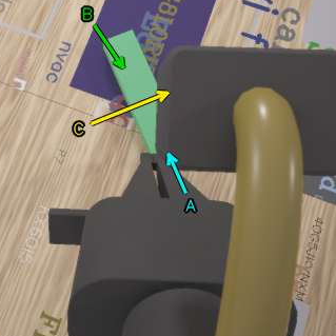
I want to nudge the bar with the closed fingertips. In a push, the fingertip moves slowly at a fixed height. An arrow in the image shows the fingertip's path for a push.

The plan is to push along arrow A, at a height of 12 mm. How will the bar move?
It slides along with almost no turn.
